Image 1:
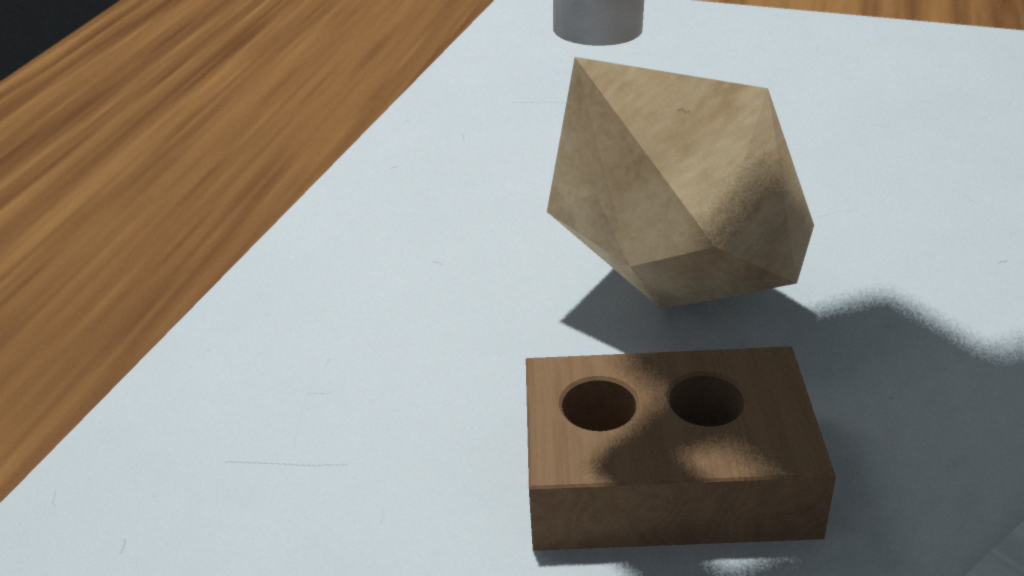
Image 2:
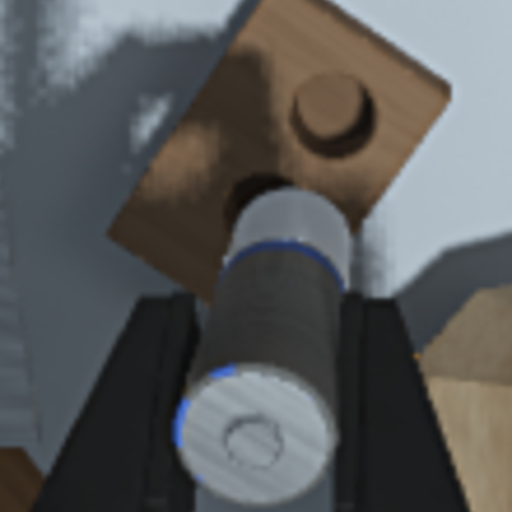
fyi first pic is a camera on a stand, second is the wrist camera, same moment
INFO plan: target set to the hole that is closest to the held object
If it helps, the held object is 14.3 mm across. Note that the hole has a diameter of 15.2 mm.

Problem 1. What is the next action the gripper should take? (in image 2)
Tilt the held object's rear end 4 degrees up in the image, pivoting on its leading end. Then push it straight in.
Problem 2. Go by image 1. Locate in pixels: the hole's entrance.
[599, 402]
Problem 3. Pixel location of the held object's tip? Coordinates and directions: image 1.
[597, 31]
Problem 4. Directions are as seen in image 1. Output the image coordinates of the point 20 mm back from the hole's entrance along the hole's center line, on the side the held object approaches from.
[598, 326]
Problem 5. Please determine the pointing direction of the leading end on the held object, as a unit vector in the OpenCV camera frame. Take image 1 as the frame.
[0.01, 0.83, 0.55]
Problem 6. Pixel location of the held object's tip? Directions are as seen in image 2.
[292, 243]
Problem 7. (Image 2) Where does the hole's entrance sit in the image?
[333, 117]
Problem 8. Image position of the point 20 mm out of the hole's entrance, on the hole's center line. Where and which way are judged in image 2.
[325, 140]
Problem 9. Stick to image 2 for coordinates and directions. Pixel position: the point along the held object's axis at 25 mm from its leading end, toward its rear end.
[276, 325]
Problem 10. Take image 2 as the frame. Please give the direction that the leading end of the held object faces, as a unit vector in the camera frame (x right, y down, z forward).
[-0.02, -0.27, 0.96]
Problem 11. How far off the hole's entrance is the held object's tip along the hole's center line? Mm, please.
80.7 mm
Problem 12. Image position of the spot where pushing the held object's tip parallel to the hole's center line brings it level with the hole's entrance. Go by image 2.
[333, 118]
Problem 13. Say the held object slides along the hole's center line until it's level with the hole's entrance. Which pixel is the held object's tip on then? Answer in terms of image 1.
[599, 402]
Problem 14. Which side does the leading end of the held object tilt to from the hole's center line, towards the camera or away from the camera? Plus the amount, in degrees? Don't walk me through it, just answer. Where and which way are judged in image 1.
3 degrees towards
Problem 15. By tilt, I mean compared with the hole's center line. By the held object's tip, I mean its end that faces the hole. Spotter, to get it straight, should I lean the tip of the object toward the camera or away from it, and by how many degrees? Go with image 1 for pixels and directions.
Away from the camera, 3°
